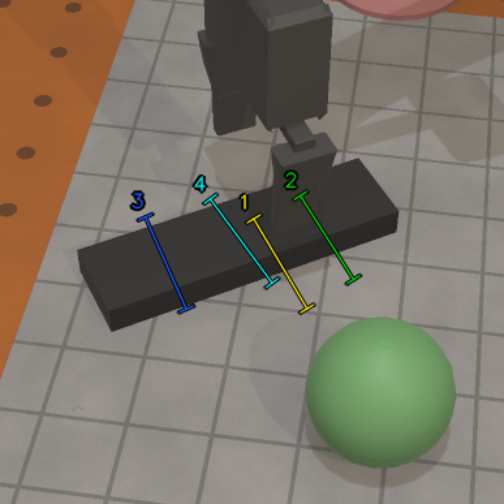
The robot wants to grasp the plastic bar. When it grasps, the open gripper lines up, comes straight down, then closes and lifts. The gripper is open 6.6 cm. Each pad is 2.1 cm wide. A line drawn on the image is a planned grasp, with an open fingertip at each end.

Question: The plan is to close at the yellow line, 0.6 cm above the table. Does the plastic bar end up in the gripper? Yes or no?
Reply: No
